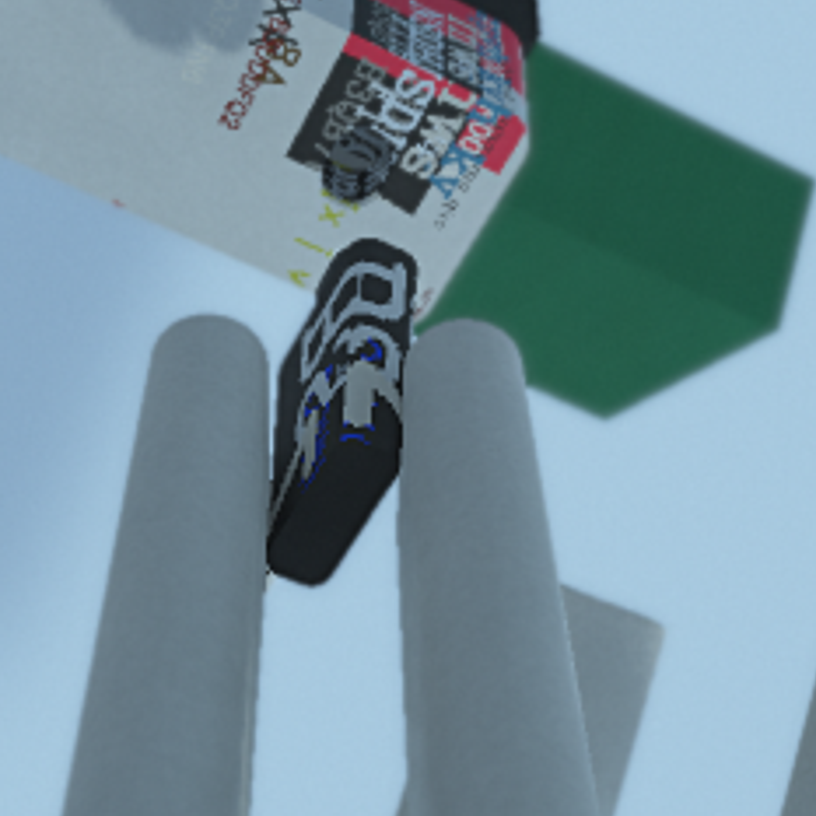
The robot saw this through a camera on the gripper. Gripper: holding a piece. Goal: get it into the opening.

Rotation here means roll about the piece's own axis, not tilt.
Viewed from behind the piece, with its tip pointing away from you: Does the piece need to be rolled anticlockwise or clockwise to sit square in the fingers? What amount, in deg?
25 degrees anticlockwise
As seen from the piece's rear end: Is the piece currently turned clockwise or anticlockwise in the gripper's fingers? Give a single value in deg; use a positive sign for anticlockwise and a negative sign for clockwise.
-25
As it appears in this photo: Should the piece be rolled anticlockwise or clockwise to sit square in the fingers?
Anticlockwise
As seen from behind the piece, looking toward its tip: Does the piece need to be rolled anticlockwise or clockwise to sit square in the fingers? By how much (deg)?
25 degrees anticlockwise
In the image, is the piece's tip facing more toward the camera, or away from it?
Away
